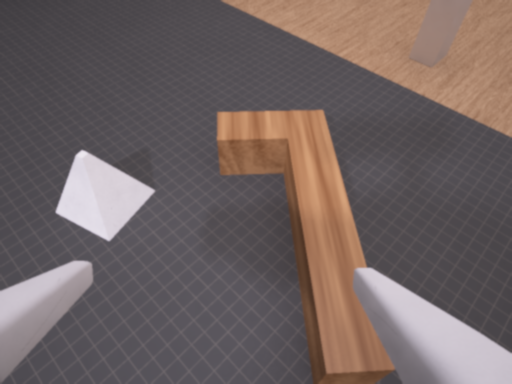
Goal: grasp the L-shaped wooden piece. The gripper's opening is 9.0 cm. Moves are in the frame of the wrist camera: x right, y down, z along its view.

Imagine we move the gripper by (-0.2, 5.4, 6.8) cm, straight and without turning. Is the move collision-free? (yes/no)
no

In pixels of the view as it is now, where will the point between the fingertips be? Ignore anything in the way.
(231, 345)
